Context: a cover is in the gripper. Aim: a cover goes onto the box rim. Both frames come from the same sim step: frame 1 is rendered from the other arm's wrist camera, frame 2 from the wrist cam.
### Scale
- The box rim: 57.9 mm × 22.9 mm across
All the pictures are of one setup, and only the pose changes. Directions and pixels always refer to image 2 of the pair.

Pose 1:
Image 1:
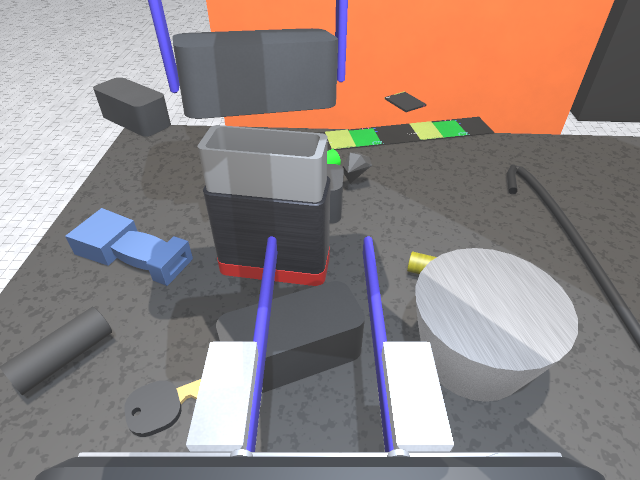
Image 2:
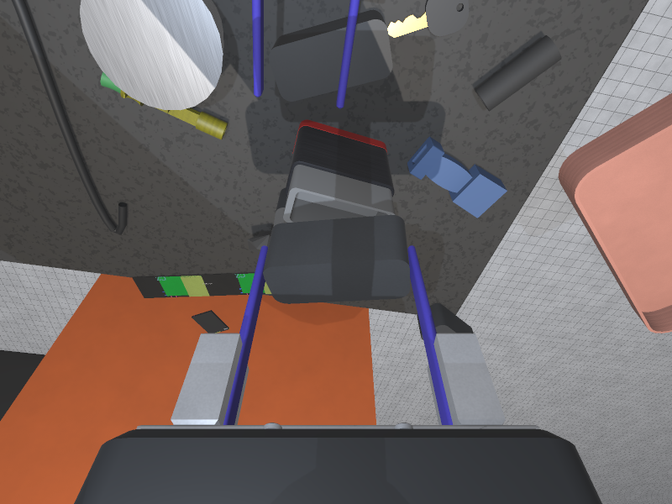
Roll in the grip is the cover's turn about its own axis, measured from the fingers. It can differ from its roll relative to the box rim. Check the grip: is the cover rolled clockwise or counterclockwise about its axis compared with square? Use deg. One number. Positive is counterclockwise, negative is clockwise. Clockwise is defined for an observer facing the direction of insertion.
8
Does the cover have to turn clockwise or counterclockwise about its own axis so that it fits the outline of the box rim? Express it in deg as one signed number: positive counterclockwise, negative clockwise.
-25
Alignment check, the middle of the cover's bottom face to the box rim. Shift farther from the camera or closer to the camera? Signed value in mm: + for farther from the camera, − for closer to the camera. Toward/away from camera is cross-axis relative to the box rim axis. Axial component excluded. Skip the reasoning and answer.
0.6
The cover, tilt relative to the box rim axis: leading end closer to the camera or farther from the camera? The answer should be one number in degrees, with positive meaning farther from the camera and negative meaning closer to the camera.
-8
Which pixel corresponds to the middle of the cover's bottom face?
(339,239)
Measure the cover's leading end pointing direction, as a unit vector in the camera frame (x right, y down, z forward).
[0.04, -0.75, 0.66]
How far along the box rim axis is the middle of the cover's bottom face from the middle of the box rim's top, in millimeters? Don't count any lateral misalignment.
19.2 mm

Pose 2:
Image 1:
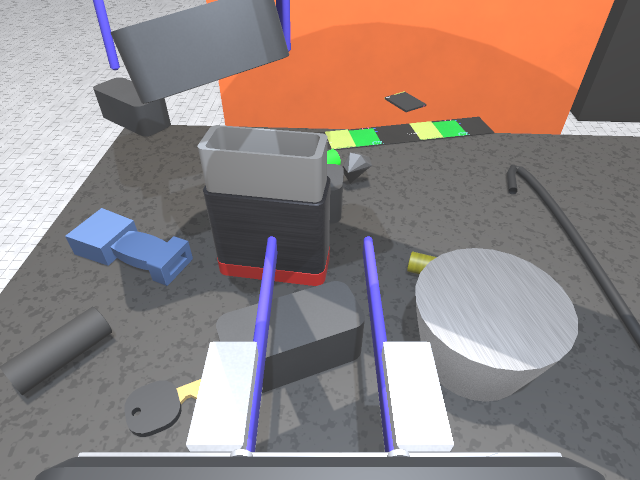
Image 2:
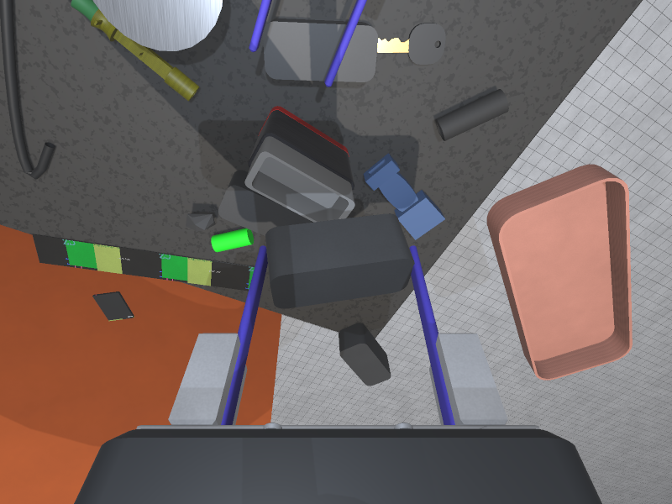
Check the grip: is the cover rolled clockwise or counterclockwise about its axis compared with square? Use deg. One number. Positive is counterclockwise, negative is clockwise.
-2
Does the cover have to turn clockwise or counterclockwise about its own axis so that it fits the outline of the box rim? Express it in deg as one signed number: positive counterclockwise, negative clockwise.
-33
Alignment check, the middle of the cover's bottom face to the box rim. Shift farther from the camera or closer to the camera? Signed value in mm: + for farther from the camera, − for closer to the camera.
-10.1
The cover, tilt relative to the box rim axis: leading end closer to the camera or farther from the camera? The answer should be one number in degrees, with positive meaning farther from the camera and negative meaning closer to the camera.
-19
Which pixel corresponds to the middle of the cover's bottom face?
(332,239)
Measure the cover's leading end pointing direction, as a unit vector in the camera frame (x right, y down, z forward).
[-0.19, -0.79, 0.58]
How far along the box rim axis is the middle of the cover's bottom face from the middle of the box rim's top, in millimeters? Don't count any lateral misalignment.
28.8 mm

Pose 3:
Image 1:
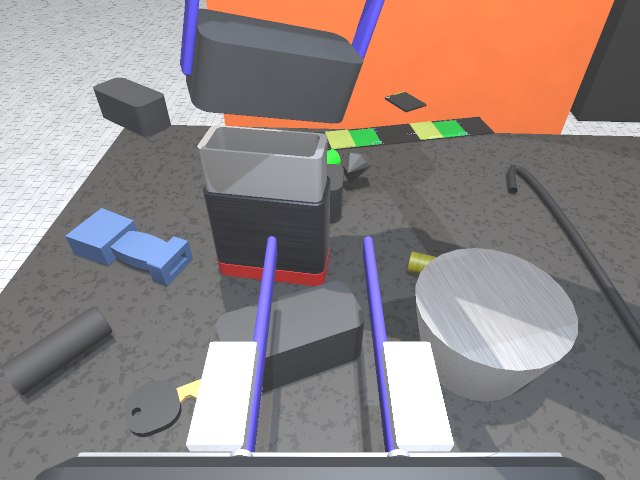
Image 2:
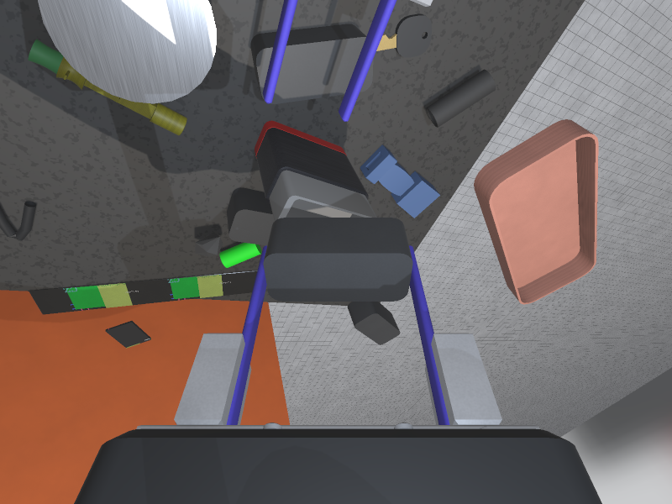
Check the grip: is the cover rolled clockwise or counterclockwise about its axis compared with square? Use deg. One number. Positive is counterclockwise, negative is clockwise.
0
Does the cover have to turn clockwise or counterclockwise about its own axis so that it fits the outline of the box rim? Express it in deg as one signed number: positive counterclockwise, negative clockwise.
-28
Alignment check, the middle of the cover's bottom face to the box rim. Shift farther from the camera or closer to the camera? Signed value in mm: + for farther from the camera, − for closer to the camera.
8.0
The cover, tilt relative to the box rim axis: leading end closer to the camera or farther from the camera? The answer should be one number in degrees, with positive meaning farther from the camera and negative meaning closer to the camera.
10
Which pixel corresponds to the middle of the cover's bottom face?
(338,241)
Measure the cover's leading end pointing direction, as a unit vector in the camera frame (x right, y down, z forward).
[0.00, -0.63, 0.78]
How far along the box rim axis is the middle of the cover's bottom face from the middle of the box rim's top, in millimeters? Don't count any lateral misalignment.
23.5 mm
